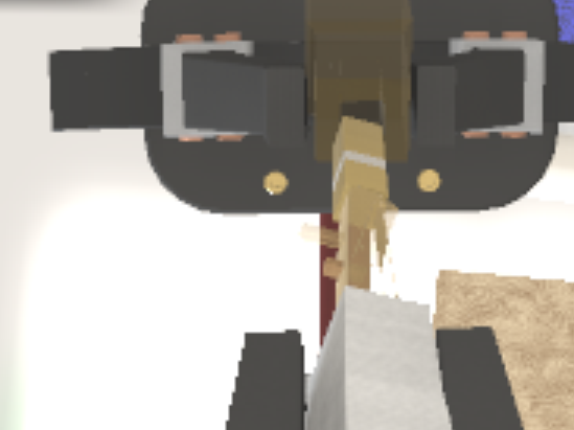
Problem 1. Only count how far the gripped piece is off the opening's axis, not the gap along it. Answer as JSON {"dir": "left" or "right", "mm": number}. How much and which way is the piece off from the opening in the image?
{"dir": "left", "mm": 0.9}

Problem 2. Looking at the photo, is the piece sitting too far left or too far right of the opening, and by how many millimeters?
Too far left, 0.9 mm

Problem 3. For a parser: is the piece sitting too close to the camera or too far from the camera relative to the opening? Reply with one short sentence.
It is too far from the camera.

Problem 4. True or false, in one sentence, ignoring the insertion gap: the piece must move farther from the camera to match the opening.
False, it must not move farther from the camera.

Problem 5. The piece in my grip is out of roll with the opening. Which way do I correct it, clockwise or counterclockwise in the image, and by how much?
Counterclockwise, by 17°.
